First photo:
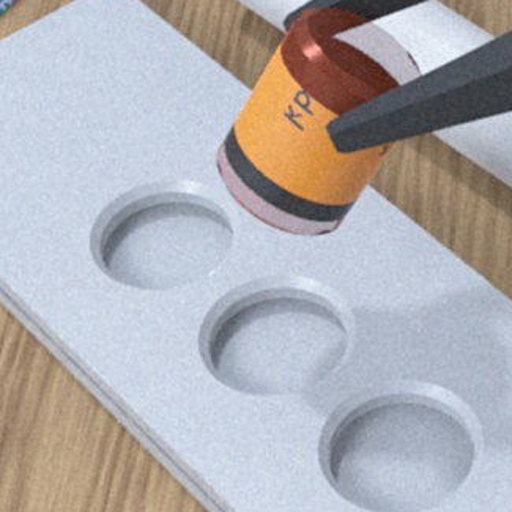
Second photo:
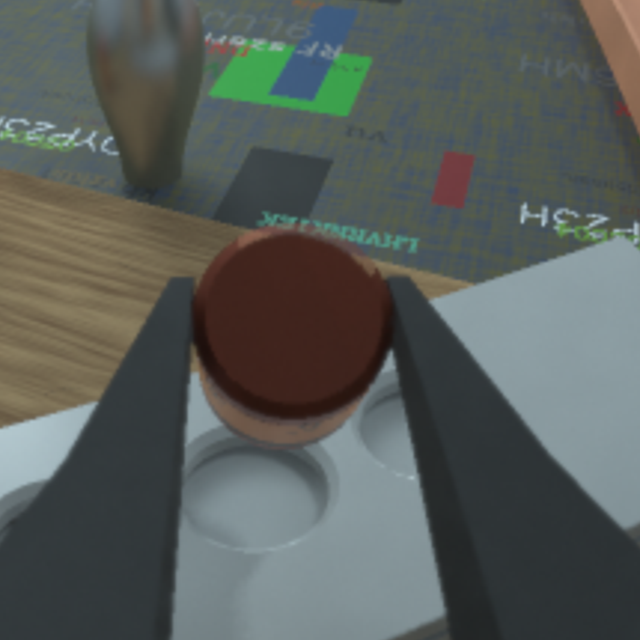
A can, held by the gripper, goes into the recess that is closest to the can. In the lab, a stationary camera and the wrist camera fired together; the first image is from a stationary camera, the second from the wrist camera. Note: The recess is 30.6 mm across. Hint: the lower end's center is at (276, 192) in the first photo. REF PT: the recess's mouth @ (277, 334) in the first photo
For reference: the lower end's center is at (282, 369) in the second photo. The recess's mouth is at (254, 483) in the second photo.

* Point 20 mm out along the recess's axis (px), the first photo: (266, 273)
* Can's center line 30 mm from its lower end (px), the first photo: (346, 81)
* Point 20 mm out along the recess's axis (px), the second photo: (254, 415)
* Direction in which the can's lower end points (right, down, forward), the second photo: [-0.01, 0.37, 0.93]
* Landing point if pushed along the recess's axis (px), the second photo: (278, 504)
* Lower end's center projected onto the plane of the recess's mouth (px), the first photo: (296, 312)

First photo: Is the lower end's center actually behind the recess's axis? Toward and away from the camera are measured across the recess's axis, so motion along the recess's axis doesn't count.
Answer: Yes

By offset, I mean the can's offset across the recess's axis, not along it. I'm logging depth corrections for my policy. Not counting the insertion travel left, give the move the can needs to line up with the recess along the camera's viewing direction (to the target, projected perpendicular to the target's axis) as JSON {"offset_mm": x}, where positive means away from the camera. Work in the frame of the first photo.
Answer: {"offset_mm": -5.4}

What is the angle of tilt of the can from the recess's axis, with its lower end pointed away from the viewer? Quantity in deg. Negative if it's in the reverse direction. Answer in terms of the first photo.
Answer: -5.7

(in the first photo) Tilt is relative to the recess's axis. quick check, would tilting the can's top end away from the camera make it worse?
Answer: yes

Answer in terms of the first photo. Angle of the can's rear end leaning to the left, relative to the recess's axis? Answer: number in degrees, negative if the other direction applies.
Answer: -34.1
